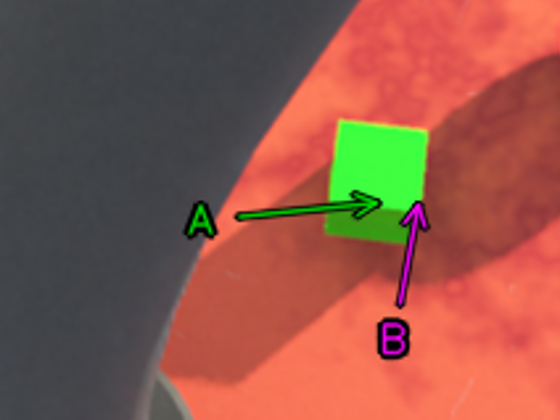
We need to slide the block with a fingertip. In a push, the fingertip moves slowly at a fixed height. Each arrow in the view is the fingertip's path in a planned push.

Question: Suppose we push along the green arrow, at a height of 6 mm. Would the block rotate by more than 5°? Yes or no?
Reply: Yes
